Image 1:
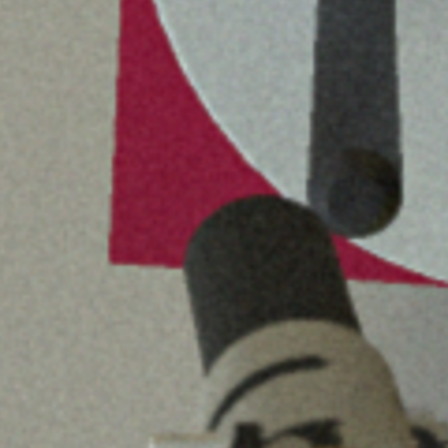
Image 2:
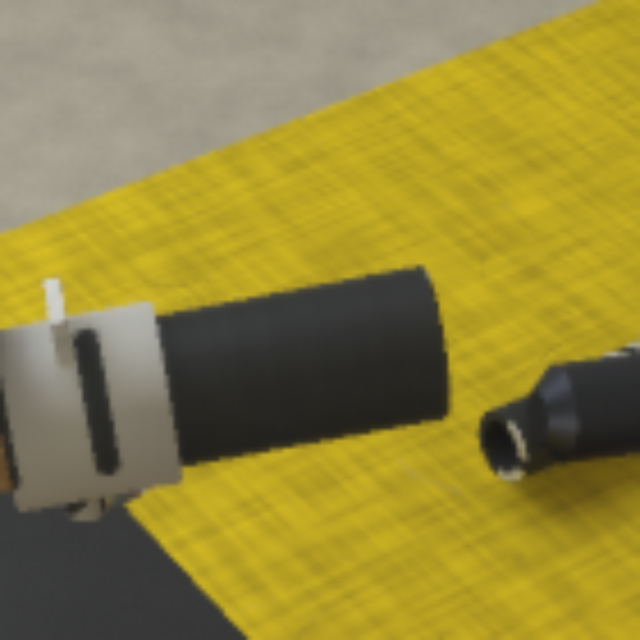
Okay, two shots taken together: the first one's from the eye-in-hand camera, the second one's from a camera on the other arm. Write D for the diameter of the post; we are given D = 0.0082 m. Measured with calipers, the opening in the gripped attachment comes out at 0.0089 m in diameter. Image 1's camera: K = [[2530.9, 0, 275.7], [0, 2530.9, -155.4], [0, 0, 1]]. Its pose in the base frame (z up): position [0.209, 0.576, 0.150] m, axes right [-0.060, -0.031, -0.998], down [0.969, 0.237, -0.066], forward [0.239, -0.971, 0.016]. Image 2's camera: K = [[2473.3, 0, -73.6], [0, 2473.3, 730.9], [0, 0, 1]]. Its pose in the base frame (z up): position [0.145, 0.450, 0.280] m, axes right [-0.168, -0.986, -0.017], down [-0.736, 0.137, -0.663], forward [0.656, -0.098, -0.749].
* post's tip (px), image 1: (355, 201)
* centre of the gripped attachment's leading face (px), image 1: (259, 260)
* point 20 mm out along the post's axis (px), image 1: (354, 300)
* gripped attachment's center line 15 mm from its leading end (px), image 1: (285, 360)
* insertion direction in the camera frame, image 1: [0.03, -0.24, 0.97]
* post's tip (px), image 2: (537, 416)
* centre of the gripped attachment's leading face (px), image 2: (435, 342)
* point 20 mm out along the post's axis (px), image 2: (299, 447)
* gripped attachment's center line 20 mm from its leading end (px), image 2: (186, 388)
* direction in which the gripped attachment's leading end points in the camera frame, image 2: [0.98, -0.17, -0.10]
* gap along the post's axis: 9 mm
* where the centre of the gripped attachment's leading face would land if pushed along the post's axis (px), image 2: (544, 328)
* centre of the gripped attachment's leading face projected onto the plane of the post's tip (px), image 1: (263, 218)
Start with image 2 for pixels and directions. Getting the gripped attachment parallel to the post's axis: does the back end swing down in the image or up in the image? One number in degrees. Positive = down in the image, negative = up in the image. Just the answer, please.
-3
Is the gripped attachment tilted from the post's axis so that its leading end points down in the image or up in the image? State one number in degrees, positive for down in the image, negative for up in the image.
-3
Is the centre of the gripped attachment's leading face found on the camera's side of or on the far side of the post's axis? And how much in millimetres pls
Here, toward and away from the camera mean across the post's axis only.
4 mm to the camera's side
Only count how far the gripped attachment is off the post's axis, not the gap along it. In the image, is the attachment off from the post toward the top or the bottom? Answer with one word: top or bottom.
top
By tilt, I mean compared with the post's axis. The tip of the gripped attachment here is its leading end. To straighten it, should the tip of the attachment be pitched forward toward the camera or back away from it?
The tip should be pitched back away from the camera.
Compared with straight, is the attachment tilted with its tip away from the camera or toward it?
It's tilted with its tip toward the camera.
